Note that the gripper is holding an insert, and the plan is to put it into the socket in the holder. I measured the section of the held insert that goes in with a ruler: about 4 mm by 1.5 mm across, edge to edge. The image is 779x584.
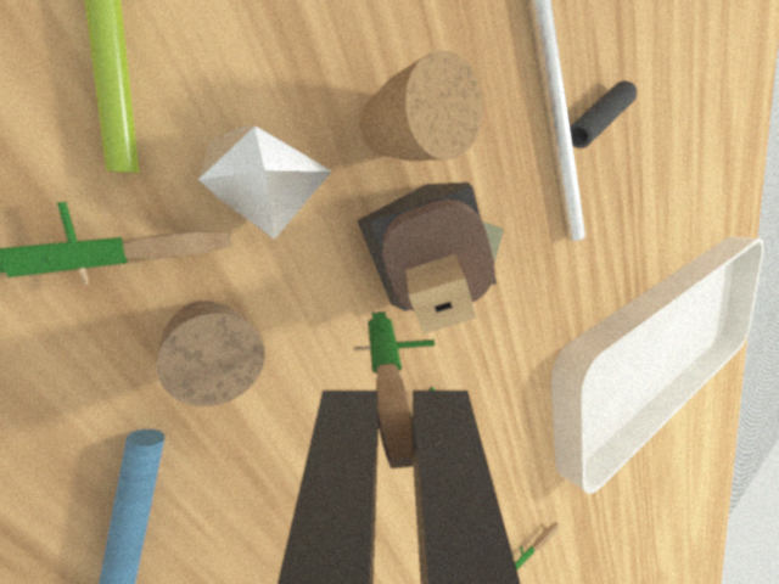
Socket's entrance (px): [443, 307]
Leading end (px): [378, 313]
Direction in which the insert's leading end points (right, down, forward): [-0.10, -0.39, 0.92]
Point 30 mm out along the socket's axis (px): [461, 377]
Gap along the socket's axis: 0.0013 m
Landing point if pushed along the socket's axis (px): [378, 311]
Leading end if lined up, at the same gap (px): [443, 309]
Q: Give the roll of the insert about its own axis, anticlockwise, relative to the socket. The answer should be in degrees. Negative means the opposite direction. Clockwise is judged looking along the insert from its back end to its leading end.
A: -18
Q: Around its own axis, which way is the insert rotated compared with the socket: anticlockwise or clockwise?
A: Clockwise
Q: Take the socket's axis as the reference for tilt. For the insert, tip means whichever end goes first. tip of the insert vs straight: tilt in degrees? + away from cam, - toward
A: +3°
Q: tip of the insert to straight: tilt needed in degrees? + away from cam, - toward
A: -3°
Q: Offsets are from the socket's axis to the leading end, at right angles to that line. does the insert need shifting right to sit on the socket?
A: yes
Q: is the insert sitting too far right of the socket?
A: no
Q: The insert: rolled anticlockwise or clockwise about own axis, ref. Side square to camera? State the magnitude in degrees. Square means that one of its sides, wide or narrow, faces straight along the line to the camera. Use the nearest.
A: 6° clockwise
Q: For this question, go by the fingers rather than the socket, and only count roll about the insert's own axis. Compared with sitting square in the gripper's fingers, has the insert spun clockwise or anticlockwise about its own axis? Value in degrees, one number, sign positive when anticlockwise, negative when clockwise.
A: 1
